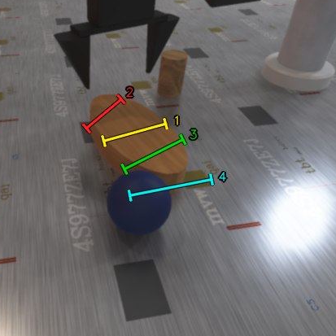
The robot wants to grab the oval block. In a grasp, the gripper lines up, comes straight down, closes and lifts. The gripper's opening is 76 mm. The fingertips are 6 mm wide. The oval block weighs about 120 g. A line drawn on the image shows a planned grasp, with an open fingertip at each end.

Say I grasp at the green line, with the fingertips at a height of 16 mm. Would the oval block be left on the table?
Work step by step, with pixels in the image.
Open fingertips: [124, 169] and [182, 139]
Way in: clear.
The fingers overlap it by 8 mm from their tips.
Width at the pads: 61 mm
Once gripped, the pads press on it about 15° from head-on.
Weight: about 120 g
Center of mass: [133, 137], 36 mm horizontally from the middle of where it's gripped
The pads can hold that.
Answer: No.
